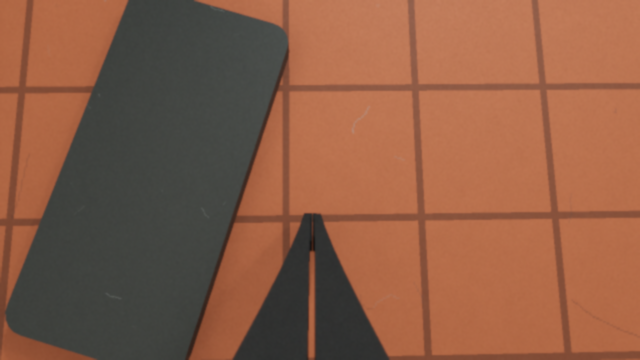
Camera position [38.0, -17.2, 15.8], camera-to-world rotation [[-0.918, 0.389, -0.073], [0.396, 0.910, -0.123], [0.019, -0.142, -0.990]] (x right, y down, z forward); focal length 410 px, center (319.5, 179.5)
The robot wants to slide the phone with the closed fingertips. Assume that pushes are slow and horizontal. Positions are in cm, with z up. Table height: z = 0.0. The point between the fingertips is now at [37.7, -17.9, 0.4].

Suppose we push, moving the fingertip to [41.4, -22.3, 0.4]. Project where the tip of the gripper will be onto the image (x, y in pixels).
[177, 149]

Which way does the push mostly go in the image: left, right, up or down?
left

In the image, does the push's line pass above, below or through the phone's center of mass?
Above it

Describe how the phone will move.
It slides, and turns counterclockwise by about 15° (seen from above).

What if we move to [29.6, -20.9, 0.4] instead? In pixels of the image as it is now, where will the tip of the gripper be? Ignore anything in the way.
[469, 68]
